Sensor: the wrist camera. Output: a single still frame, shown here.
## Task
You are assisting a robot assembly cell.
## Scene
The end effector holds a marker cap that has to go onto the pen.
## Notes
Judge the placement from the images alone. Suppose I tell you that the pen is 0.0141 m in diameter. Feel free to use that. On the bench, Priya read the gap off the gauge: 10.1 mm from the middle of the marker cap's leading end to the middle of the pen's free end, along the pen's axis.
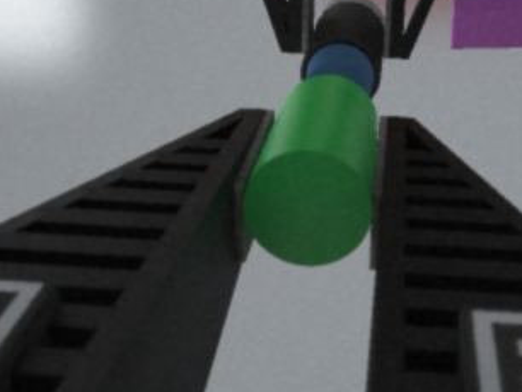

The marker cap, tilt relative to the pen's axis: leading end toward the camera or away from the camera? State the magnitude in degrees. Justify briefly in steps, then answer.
Leading end at [328, 121]
30 mm back along its center line: [311, 193]
If it were straight, that would be at [308, 206]
The difference has a component of 13.4 px toward the camera
At about 5.93 px/mm, that's 13.4 / 5.93 = 2.3 mm
Its rear end leans asin(2.3 / 30) = 4° that way, so its leading end points away from the camera
Final answer: Away, 4°

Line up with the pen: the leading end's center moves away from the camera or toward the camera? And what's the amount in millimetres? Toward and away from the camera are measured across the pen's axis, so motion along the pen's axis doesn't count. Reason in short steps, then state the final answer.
Leading end at [328, 121], pen at [333, 102]
Gap along the axis ≈ 10.1 mm
Pushed straight on, it lands at [333, 100]
Its miss has a component of 2.1 px toward the camera
Scale that way ≈ 4.74 px/mm
Offset = 2.1 / 4.74 = 0.4 mm
Final answer: Away, 0.4 mm

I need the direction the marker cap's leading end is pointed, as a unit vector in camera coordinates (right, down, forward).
[0.03, -0.35, 0.93]

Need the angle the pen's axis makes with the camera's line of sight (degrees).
23°
